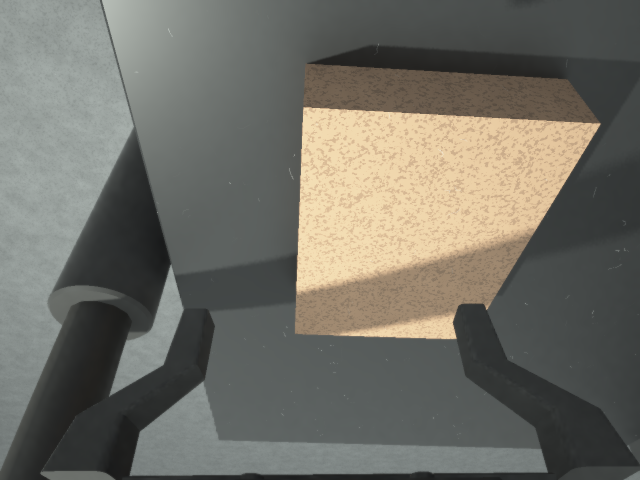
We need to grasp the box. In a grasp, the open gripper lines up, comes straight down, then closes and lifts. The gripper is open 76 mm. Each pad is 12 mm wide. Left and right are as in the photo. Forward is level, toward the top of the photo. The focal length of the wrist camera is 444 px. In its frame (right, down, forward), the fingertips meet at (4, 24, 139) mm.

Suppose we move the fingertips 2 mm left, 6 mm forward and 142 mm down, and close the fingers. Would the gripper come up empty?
Yes

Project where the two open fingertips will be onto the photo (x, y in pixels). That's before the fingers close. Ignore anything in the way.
(251, 76) and (398, 72)

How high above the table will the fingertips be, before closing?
19 mm
